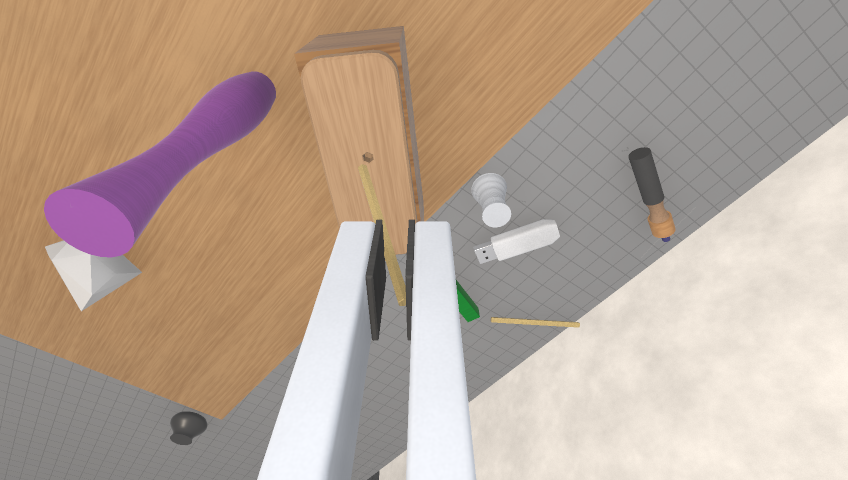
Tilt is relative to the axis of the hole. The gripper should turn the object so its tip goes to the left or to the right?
So the tip goes to the right.
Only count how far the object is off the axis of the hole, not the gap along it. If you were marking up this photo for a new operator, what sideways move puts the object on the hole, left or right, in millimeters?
Right, 1.1 mm
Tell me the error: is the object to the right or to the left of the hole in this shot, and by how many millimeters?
To the left, 1.1 millimeters
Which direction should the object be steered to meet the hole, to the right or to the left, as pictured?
It should be steered to the right.
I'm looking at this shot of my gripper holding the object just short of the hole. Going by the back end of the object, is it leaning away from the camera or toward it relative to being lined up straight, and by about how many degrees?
Away from the camera, 7.5°
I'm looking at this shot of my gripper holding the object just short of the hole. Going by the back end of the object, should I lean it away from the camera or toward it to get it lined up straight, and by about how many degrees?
Toward the camera, 7.5°
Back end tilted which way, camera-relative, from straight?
Away from the camera.
